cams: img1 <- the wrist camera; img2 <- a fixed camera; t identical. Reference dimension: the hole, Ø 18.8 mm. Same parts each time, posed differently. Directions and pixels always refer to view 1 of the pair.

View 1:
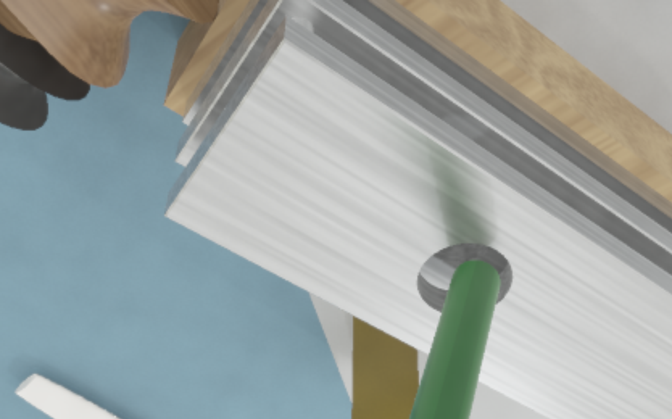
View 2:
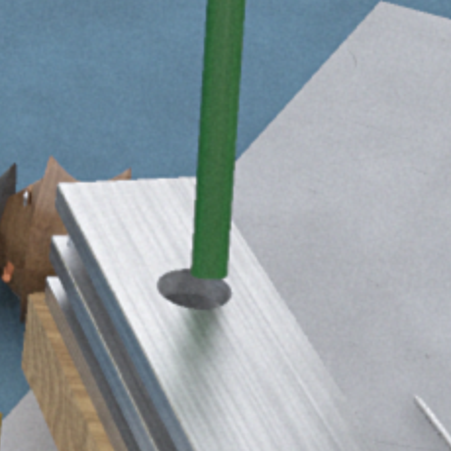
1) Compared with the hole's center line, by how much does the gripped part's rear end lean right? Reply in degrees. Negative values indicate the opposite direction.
-10.7
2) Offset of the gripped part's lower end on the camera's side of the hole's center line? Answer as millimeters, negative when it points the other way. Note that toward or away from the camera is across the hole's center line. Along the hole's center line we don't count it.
+2.8
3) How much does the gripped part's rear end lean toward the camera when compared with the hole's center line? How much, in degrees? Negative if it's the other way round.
+12.9
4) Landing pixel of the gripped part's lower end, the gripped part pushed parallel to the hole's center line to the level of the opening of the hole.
[474, 268]

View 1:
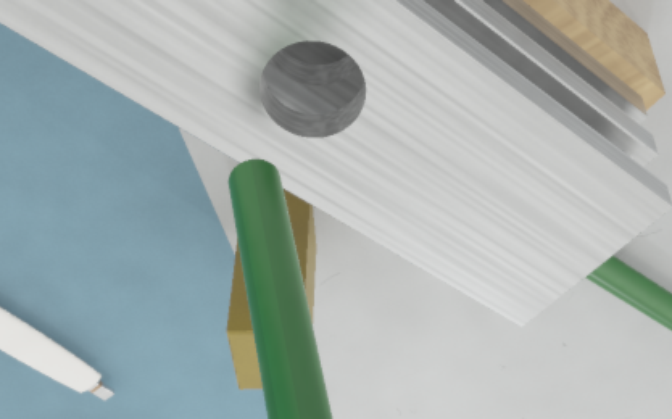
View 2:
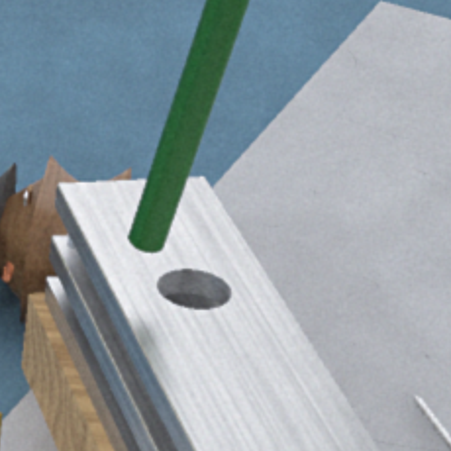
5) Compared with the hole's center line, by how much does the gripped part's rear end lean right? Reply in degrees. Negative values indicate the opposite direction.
+11.0
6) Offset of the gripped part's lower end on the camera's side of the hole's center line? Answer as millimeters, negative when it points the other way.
-10.2
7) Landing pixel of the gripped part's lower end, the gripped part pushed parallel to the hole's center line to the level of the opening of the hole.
[259, 136]

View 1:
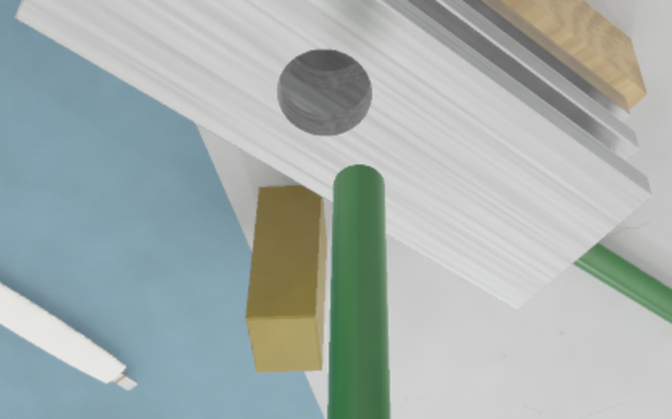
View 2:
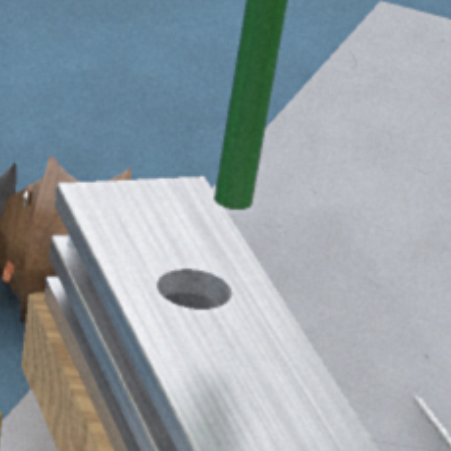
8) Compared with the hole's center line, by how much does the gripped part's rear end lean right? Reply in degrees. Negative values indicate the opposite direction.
+0.3
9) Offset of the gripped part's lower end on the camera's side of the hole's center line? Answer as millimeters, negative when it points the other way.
+0.2
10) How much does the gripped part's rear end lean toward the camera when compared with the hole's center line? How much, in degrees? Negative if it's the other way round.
0.0
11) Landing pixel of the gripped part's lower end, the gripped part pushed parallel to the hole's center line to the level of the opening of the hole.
[359, 94]

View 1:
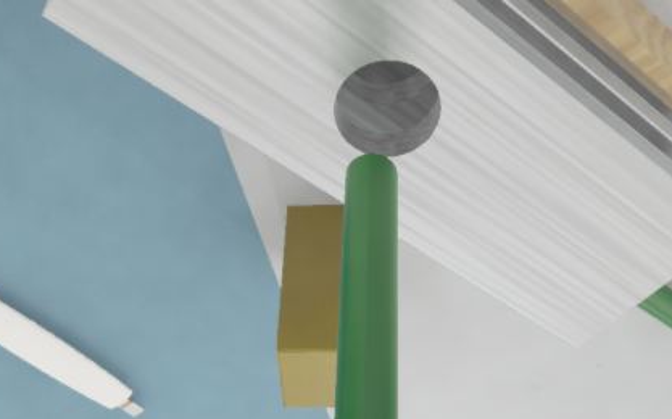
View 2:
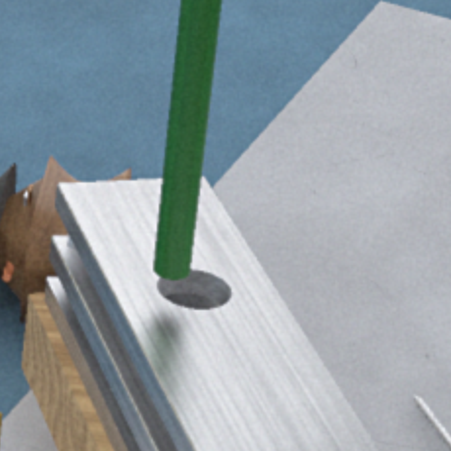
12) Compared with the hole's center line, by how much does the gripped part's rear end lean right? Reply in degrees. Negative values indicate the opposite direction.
-1.0
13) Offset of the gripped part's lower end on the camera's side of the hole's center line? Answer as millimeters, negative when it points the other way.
-7.6
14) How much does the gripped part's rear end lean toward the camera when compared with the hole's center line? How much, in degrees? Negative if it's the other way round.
-1.8
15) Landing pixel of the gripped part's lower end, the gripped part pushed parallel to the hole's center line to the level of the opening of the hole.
[371, 149]
